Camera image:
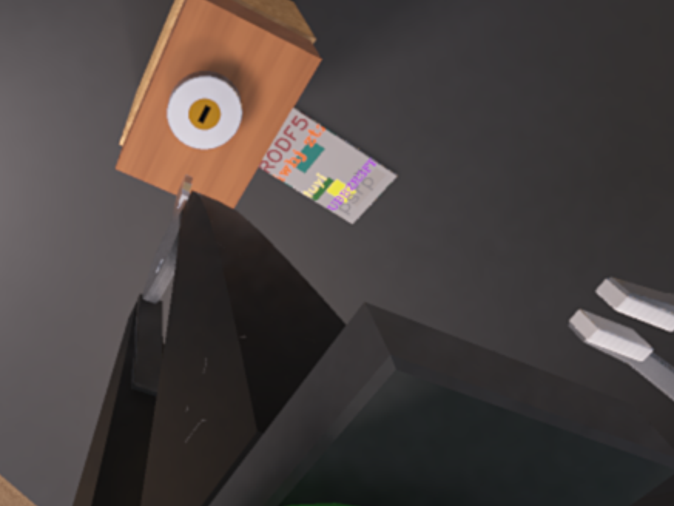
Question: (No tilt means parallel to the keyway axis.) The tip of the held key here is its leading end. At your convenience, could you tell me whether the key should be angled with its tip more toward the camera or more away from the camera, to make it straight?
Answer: Away
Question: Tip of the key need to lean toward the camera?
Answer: No
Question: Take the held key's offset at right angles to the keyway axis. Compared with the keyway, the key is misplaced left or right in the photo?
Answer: Left
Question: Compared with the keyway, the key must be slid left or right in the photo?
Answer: Right
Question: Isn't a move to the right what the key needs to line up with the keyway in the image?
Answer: Yes
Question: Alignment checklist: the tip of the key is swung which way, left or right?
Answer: right
